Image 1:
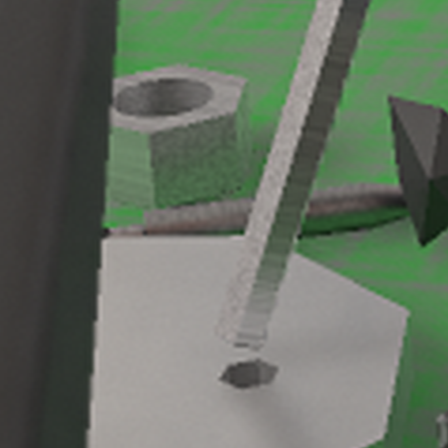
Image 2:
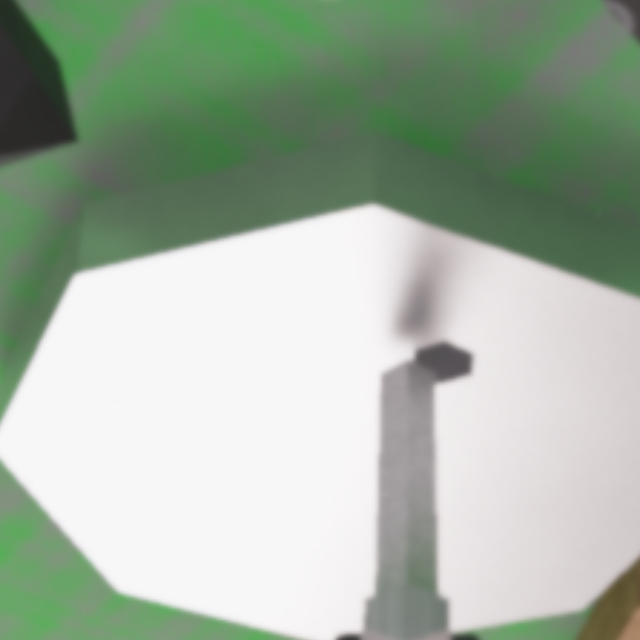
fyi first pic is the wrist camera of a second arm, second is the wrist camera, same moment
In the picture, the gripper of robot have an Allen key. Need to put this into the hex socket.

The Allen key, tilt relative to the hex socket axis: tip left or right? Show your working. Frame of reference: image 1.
Tip at x=239, y=338
30 mm back along its center line: x=305, y=127
If it were straight, that would be at x=219, y=127
The difference has a component of 86.3 px right
At about 7.87 px/mm, that's 86.3 / 7.87 = 11.0 mm
Its back end leans asin(11.0 / 30) = 22° that way, so its tip points left
Final answer: Left
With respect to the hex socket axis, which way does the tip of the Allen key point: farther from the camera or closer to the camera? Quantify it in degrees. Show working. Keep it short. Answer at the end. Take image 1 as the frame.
If it were straight, the Allen key would be seen about 63° from end-on
It's seen about 69° from end-on
Its back end leans 69 - 63 = 6° farther from the camera, so its tip points closer to the camera
Final answer: 6° closer
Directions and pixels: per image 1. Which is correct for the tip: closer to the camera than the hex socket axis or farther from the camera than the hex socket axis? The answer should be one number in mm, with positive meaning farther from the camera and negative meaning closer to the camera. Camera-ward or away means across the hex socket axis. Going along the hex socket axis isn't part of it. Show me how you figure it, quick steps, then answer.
Image 1: tip at x=239, y=338, hex socket at x=249, y=374
Image 2: tip at x=407, y=385, hex socket at x=443, y=363
Let g be the gap along the axis, d the offset away from image 1's camera, and s the offset to the right in image 1
s ≈ -0.9 mm
In image 1 it looks 4.7 mm out along the axis: 0.88 g + 0.47 d = 4.7
In image 2 it looks -4.0 mm across the axis (right is positive): -0.97 d + 0.26 s = -4.0
Solving: g = 3.3 mm, d = 3.9 mm
Final answer: 3.9
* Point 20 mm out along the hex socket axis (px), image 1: x=236, y=233
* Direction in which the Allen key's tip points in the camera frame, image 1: [-0.29, 0.94, 0.17]
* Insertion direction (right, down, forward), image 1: [0.07, 0.95, 0.29]
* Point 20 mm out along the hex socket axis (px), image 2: x=442, y=510
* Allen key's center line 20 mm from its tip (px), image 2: x=406, y=482
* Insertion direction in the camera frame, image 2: [0.00, -0.89, 0.46]
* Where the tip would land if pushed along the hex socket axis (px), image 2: x=407, y=362
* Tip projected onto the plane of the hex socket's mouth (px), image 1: x=241, y=360
